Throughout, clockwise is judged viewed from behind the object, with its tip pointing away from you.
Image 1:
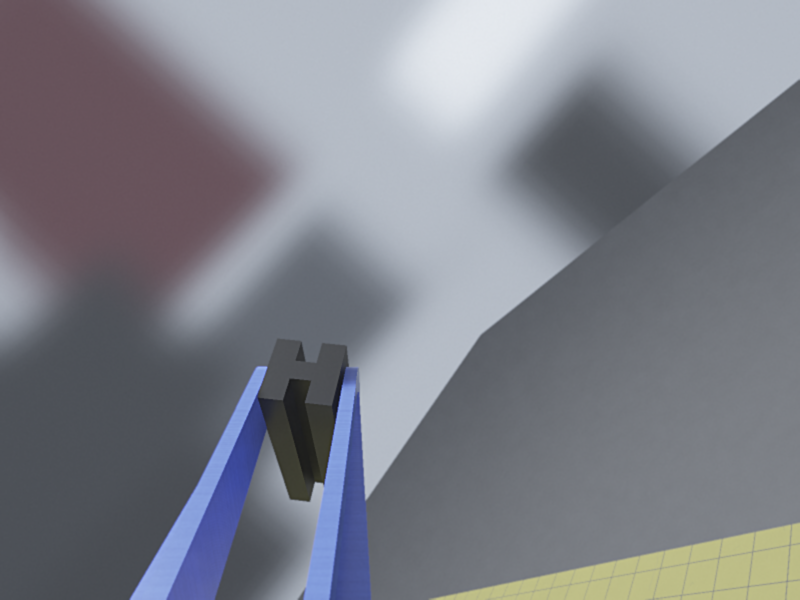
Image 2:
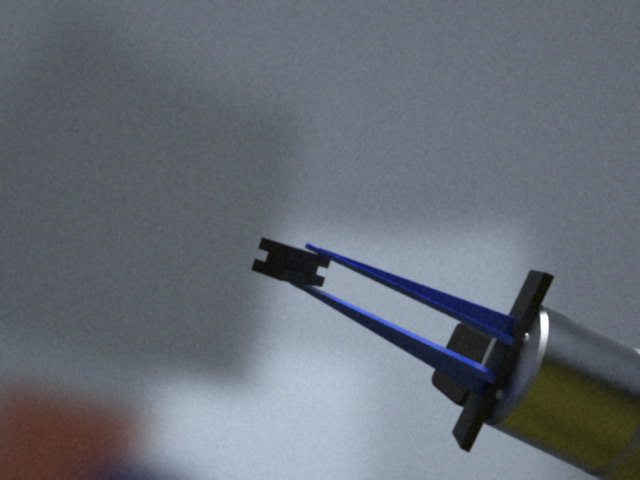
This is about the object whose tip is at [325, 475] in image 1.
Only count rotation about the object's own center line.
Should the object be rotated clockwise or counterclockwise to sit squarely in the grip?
counterclockwise

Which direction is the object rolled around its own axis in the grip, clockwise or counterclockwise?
clockwise
